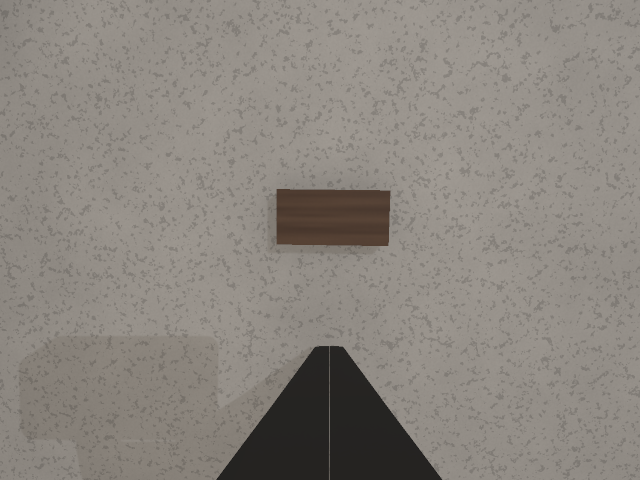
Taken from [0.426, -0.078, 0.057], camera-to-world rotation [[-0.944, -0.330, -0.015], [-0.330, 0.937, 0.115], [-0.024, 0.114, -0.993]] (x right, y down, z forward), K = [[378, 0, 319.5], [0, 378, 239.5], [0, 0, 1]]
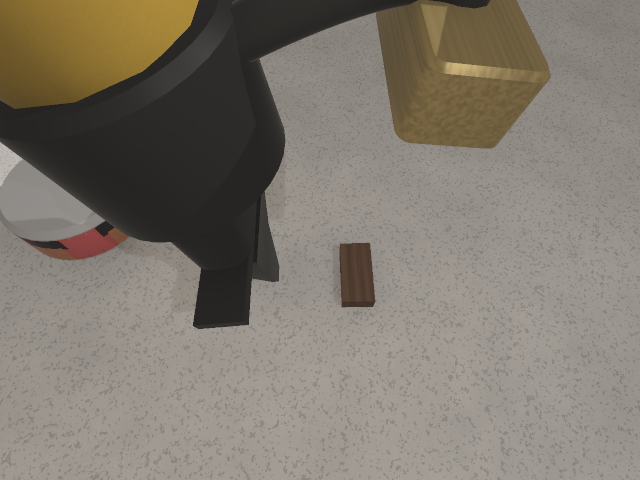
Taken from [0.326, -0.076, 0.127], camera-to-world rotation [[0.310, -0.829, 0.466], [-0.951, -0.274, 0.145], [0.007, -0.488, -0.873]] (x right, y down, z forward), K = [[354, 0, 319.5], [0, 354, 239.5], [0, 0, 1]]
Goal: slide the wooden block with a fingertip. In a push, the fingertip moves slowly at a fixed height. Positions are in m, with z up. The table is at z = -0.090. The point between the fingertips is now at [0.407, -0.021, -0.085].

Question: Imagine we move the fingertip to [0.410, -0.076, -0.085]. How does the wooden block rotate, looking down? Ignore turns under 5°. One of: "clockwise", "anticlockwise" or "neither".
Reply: anticlockwise

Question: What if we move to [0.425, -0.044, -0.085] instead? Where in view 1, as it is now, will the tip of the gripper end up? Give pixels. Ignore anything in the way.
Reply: [304, 280]

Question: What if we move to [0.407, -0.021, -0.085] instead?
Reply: [328, 351]

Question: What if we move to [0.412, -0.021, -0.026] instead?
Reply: [307, 443]

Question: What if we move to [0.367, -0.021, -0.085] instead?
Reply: [423, 382]

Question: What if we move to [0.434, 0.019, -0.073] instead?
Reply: [223, 438]
